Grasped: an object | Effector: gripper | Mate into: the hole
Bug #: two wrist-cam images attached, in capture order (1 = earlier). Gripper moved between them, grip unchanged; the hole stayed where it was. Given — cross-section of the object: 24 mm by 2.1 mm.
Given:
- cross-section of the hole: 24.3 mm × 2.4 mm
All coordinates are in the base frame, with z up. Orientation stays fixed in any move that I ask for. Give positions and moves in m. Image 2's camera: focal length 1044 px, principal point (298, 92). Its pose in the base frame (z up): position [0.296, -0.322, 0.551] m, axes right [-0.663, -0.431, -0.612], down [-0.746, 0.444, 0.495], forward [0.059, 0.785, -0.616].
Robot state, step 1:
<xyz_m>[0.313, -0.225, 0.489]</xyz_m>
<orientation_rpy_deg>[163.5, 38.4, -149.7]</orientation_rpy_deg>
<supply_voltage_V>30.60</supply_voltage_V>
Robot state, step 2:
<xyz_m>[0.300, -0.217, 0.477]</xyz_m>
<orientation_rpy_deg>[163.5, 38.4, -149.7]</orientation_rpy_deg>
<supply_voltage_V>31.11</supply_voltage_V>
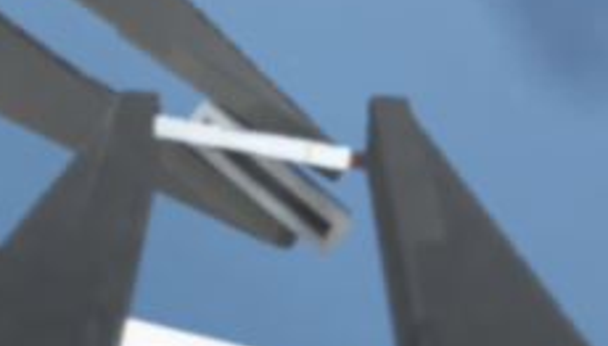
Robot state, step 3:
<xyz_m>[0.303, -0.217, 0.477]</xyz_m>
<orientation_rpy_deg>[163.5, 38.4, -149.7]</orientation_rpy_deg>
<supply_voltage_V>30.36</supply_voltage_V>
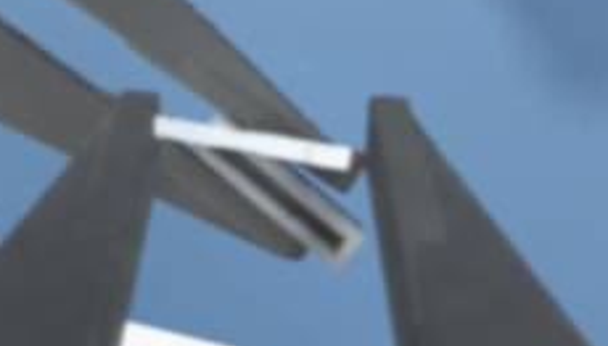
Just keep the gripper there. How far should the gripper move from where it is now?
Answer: [0.000, 0.000, 0.000]
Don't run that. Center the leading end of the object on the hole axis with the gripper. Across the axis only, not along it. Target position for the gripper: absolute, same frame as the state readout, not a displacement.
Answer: [0.302, -0.212, 0.483]
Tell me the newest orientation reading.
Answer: [163.5, 38.4, -149.7]
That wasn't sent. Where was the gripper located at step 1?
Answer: [0.313, -0.225, 0.489]
